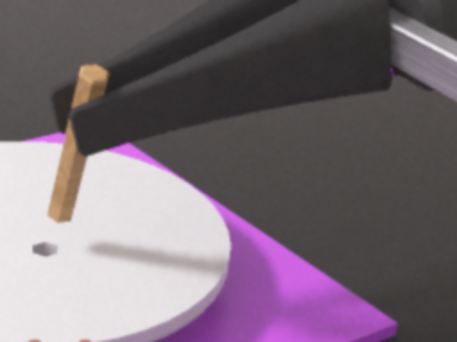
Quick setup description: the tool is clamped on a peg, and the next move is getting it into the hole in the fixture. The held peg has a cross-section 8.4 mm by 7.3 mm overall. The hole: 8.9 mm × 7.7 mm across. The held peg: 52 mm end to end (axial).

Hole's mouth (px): (45, 249)
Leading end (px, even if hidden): (59, 215)
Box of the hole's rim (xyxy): [32, 241, 58, 256]
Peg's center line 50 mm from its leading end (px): (93, 77)
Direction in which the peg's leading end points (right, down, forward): [-0.19, 0.68, 0.70]
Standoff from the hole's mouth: 1.00 cm
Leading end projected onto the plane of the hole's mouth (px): (58, 244)
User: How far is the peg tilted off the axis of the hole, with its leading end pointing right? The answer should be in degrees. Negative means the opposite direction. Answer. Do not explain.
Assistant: -9
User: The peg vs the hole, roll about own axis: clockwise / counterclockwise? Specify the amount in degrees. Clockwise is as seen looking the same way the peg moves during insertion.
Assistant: Hard to tell from this view: somewhere between 13° clockwise and 16° counterclockwise. I'd look again from closer, or from another side.
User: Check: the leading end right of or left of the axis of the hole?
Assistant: Right
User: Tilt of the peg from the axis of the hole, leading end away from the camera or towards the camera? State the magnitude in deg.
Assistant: Away, 15°
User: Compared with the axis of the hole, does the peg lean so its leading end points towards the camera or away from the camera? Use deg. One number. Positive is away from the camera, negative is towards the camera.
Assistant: 15
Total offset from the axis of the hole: 0.47 cm
